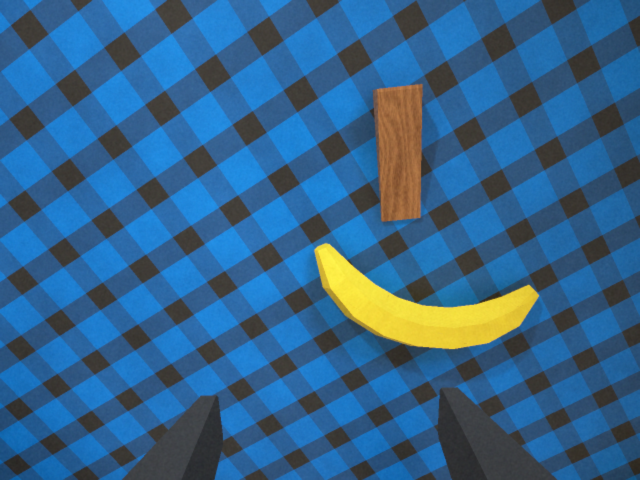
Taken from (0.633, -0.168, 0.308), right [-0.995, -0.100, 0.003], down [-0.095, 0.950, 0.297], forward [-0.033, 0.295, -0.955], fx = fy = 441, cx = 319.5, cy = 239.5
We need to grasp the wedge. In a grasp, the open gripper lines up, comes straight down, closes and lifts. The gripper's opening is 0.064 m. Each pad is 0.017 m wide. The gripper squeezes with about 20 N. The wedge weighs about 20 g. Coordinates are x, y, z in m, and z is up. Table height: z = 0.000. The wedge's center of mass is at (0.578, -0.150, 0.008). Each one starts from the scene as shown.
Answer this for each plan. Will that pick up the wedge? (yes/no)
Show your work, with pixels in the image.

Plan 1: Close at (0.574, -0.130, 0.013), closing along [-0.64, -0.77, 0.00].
Open fingertips: (366, 203) and (438, 136)
Their height above the table: 0.013 m
Way in: clear.
The fingers overlap it by 0.004 m from their tips.
They meet a corner or a slope.
That's too steep for friction to hold.
Answer: no

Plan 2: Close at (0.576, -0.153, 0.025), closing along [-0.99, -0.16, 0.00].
Open fingertips: (356, 140) and (458, 134)
Their height above the table: 0.025 m
Way in: clear.
Between the pads: nothing. They close 0.006 m short of it.
Answer: no

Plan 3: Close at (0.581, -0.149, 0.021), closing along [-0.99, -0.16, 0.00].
Open fingertips: (347, 145) and (447, 139)
Their height above the table: 0.021 m
Way in: clear.
Between the pads: nothing. They close 0.003 m short of it.
Answer: no

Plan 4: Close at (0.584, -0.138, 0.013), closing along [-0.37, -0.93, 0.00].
Open fingertips: (364, 199) and (413, 112)
Their height above the table: 0.013 m
Way in: a finger hits the wedge at (408, 104).
Answer: no

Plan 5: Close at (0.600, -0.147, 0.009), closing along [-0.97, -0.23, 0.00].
Open fingertips: (317, 148) and (413, 135)
Their height above the table: 0.009 m
Way in: a finger hits the wedge at (419, 124).
Answer: no
